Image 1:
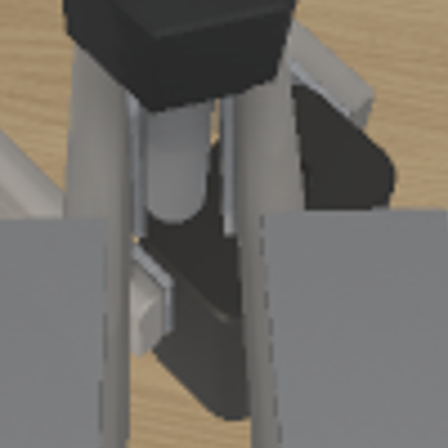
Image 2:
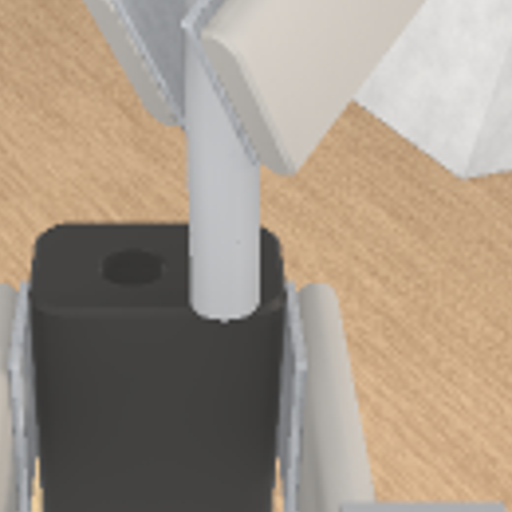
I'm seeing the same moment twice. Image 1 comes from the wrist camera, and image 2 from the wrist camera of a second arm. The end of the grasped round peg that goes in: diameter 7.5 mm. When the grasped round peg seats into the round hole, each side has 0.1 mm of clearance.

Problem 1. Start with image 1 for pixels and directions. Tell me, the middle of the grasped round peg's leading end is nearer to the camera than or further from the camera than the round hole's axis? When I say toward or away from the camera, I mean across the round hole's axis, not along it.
nearer
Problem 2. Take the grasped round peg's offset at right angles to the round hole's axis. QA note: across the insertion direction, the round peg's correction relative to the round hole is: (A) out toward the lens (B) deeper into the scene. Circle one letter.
B
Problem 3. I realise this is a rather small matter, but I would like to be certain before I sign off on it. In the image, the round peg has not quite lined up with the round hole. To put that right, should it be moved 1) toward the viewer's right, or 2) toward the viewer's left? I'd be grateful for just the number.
1
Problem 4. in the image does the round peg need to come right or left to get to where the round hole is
right
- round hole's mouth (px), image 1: (280, 179)
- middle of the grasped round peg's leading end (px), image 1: (173, 192)
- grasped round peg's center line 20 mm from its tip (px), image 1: (177, 124)
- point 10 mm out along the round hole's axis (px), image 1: (284, 147)
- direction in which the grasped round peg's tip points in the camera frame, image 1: [-0.03, 0.43, 0.90]
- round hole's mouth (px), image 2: (132, 266)
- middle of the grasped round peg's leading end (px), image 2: (225, 301)
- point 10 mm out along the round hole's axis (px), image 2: (131, 190)
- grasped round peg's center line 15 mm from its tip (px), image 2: (223, 181)
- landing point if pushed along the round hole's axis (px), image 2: (225, 303)
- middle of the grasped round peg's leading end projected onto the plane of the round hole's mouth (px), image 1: (173, 193)
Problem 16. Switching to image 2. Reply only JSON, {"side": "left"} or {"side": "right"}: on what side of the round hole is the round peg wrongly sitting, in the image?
{"side": "right"}
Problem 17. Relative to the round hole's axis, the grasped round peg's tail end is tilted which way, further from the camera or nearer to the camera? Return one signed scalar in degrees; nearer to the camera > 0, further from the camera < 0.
-1
